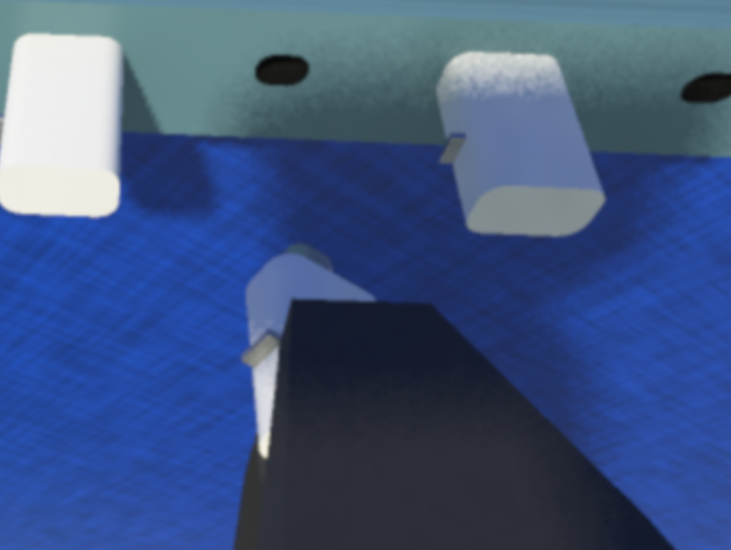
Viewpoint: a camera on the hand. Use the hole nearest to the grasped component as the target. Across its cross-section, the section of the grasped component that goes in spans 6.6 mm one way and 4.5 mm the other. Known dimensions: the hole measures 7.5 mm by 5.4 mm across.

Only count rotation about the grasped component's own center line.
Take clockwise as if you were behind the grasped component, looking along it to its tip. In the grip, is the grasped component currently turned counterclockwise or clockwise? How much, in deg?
29 deg clockwise
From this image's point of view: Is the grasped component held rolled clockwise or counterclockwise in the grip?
Clockwise
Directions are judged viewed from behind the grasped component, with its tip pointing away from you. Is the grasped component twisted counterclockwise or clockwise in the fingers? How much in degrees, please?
29 deg clockwise
